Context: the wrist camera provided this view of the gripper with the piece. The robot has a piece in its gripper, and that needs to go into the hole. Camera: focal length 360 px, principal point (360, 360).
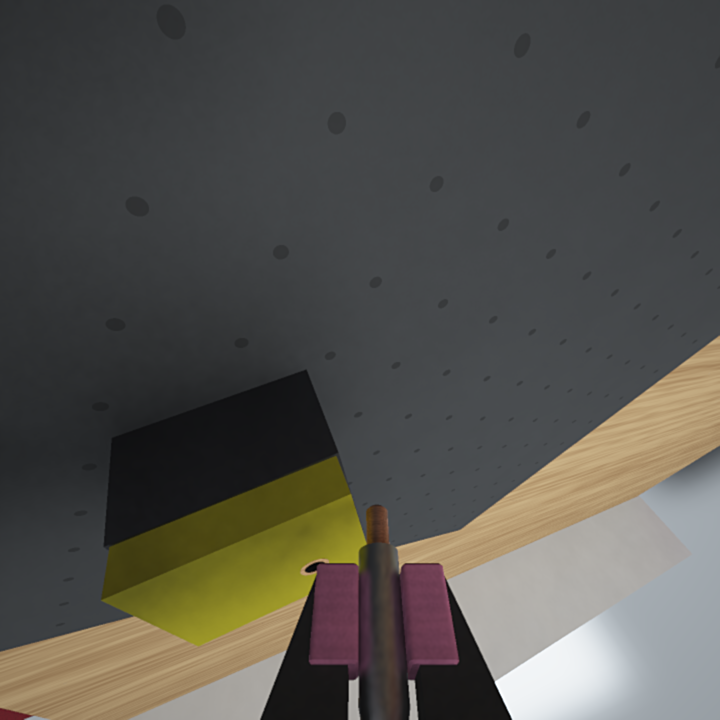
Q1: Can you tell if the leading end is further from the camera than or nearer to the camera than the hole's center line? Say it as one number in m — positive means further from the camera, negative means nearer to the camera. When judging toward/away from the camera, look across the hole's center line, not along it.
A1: -0.0232
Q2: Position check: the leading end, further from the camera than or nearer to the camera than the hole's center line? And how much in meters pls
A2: 0.0232 m nearer
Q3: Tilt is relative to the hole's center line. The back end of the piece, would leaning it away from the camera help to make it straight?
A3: Yes
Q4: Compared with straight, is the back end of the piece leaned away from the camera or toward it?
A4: Toward the camera
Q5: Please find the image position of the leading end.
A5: (376, 508)
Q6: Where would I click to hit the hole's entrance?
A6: (314, 567)
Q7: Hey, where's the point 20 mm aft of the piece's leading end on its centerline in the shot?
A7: (379, 594)
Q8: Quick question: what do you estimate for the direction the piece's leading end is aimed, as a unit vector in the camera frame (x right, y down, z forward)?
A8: [0.00, -0.61, 0.79]
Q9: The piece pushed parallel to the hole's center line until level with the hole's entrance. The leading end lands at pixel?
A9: (373, 501)
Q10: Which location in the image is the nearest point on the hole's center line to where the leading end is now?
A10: (316, 574)
